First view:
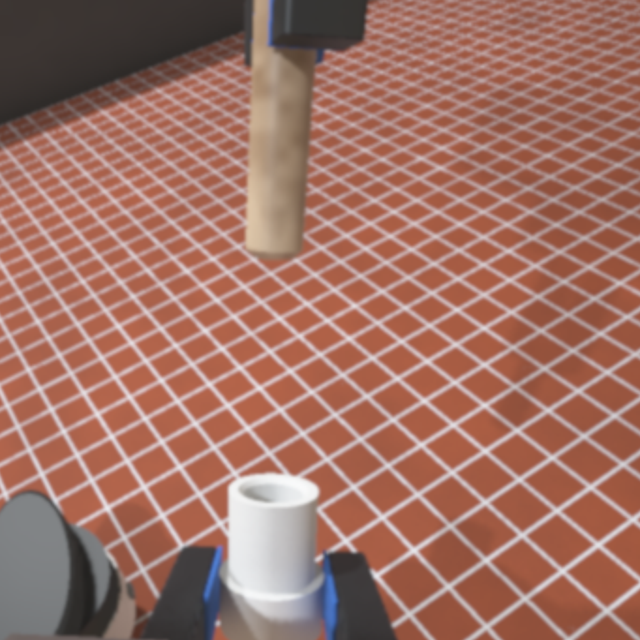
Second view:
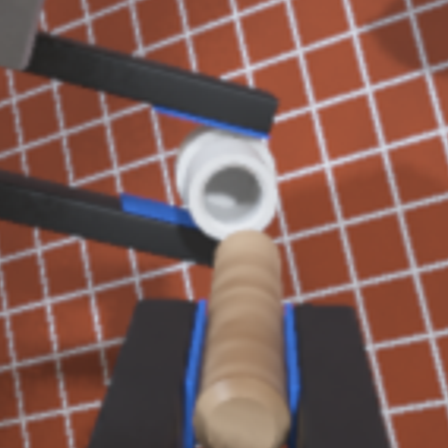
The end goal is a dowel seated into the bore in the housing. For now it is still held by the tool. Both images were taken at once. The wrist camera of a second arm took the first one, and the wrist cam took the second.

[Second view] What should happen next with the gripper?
Swing the dowel's tail end 6° right, pivoting on its tip. Shift the dowel 1.1 mm right and 0.9 mm down in the image. Then slide it straight in.
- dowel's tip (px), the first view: [273, 257]
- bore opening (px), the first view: [273, 489]
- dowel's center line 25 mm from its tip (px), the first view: [284, 54]
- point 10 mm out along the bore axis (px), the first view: [274, 428]
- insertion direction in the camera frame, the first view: [0.00, 0.96, 0.27]
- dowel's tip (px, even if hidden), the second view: [247, 257]
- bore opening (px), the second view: [233, 197]
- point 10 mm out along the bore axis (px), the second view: [238, 213]
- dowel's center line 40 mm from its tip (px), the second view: [242, 391]
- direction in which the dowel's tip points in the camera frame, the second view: [0.07, -0.16, 0.99]
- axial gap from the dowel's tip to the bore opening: 35.4 mm
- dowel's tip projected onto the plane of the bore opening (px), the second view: [226, 192]
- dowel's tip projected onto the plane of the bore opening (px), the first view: [269, 492]

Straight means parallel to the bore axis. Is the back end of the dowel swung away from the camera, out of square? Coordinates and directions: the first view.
No
